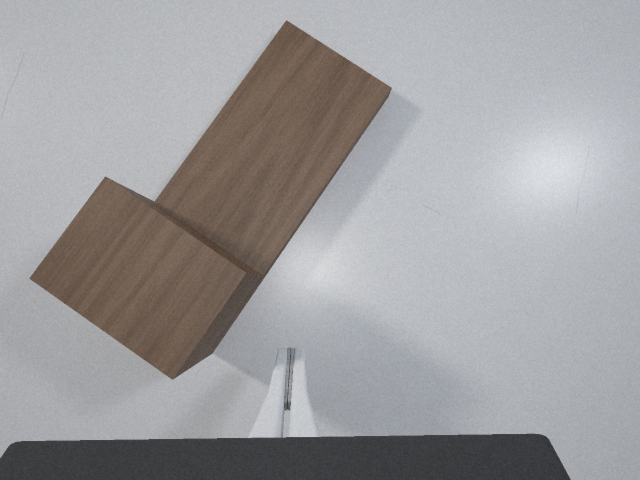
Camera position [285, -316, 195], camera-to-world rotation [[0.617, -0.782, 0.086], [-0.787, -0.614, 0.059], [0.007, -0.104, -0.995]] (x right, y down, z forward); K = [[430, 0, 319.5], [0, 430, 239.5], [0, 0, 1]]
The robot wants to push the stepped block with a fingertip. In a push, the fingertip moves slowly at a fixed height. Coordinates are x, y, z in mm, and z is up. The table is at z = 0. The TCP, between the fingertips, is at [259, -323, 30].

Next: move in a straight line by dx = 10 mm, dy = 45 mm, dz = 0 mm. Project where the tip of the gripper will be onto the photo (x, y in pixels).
[215, 255]

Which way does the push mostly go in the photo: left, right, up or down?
up

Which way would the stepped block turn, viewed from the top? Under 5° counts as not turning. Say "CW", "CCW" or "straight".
straight
